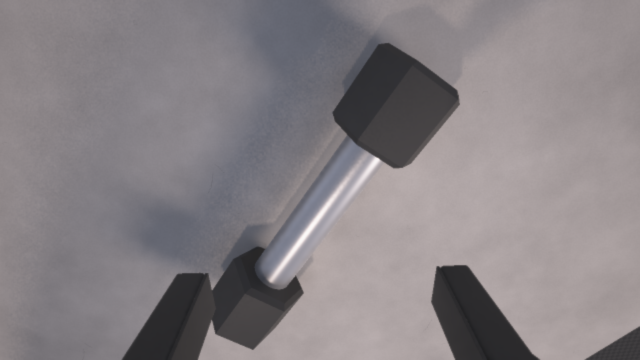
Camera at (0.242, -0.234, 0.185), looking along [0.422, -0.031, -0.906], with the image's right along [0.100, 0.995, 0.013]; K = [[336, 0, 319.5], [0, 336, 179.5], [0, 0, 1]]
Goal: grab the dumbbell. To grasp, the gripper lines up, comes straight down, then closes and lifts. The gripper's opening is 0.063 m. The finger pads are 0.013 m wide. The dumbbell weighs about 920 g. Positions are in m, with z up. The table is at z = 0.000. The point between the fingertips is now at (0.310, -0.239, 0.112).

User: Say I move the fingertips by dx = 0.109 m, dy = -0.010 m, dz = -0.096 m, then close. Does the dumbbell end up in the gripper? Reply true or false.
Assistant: false

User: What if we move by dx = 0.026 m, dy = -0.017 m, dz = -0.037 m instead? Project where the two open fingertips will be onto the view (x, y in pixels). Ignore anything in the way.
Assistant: (212, 277) and (362, 273)

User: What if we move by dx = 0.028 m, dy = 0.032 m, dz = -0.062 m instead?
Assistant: (327, 235) and (457, 231)
